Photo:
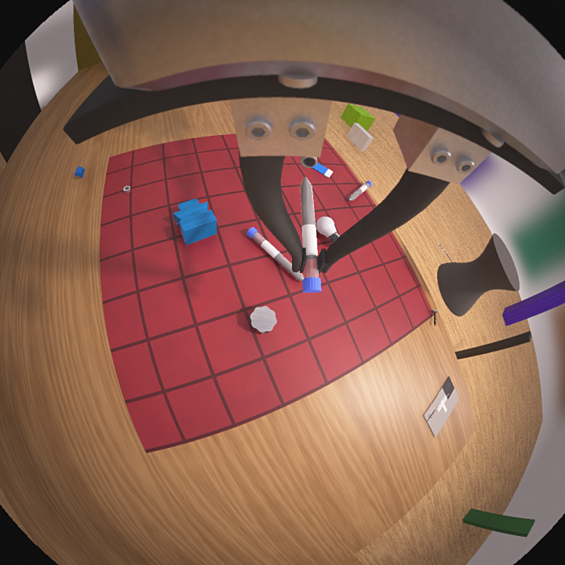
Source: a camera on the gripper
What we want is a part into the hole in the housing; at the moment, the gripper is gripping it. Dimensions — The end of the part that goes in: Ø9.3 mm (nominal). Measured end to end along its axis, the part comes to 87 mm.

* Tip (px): (305, 177)
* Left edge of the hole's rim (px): (302, 162)
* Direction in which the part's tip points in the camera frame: [-0.02, -0.98, 0.19]
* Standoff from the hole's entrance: 14.6 mm
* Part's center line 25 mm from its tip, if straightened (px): (306, 202)
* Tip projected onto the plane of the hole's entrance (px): (304, 165)
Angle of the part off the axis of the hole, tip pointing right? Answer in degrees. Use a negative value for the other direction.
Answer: -1
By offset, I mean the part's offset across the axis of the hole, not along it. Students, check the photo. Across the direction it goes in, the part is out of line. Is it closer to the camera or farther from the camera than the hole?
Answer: Farther
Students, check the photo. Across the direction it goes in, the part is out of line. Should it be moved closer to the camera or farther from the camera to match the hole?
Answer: Closer
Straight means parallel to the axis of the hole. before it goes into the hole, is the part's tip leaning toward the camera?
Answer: yes
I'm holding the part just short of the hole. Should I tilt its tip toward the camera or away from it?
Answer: Away from the camera.
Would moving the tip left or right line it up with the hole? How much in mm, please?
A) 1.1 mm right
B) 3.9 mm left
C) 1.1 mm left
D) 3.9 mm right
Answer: D
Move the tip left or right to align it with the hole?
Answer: Right
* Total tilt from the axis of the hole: 6°
